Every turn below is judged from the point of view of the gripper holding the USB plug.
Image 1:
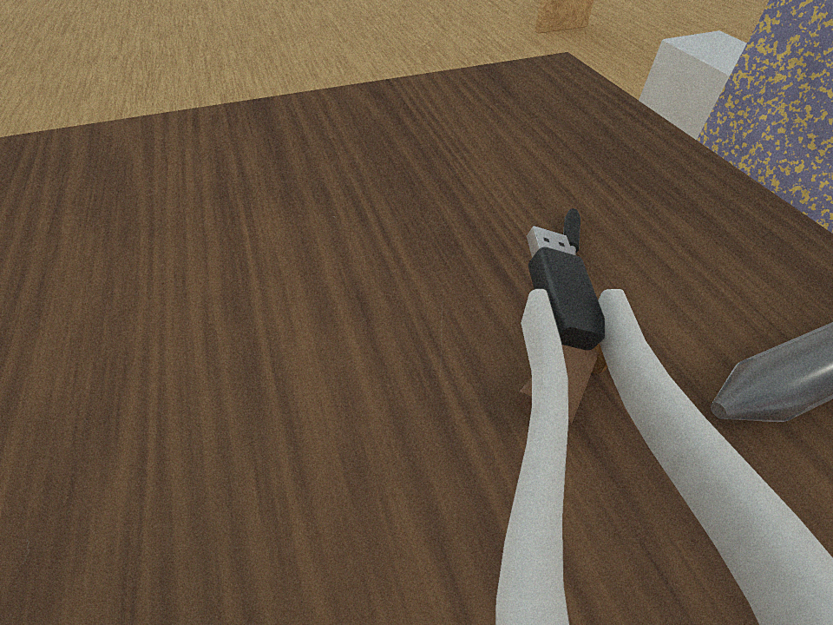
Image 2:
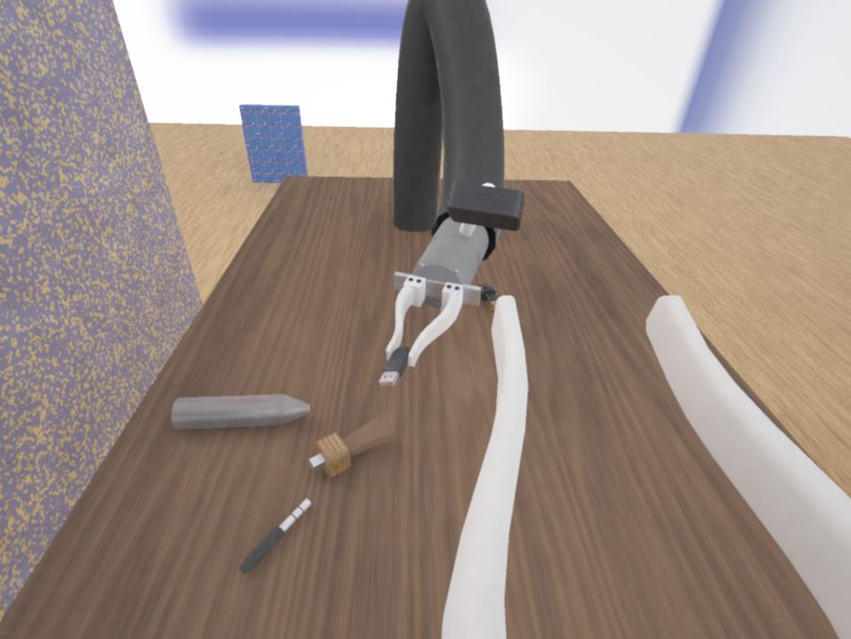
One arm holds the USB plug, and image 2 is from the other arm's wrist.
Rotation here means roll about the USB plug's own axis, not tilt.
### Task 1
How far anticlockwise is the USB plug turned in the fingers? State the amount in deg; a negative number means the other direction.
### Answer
-19

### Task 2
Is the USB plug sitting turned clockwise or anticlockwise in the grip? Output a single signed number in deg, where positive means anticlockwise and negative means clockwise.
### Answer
-19
